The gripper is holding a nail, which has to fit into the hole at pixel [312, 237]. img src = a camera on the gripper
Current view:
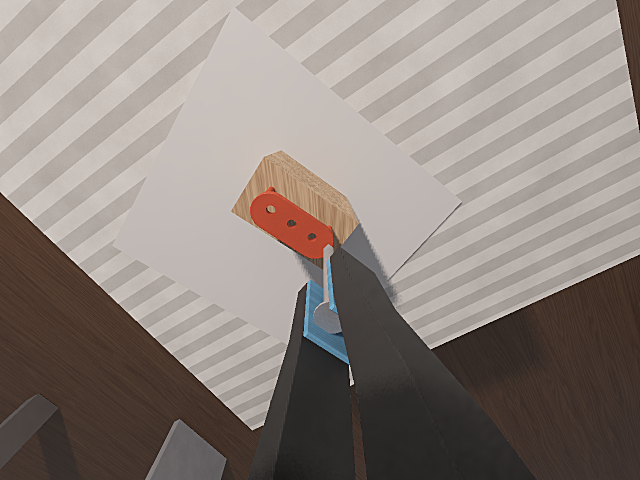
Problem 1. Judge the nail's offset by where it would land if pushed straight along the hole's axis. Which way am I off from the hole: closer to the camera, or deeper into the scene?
Closer to the camera.
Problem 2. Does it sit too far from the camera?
No.
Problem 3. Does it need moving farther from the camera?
Yes.
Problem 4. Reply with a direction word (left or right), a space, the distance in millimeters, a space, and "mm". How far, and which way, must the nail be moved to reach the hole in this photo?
left 10 mm
